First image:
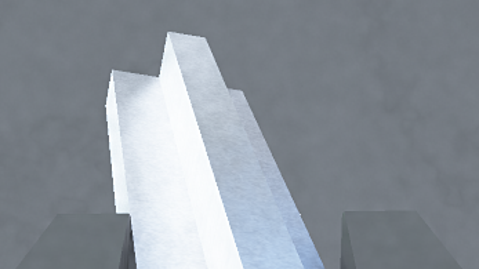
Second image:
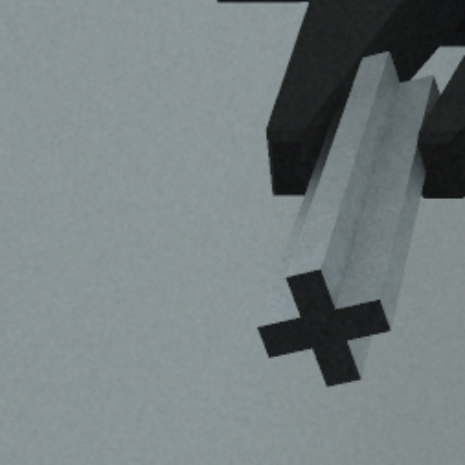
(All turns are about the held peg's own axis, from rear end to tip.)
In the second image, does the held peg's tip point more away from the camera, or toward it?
toward
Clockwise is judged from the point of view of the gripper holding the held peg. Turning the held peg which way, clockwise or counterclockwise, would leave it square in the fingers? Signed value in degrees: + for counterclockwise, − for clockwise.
12.2
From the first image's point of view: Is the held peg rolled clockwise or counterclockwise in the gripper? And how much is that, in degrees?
clockwise, 12.2°
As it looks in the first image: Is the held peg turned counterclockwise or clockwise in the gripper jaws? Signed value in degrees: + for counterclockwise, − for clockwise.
-12.2
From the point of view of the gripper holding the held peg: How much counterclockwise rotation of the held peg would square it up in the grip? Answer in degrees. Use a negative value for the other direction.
12.2
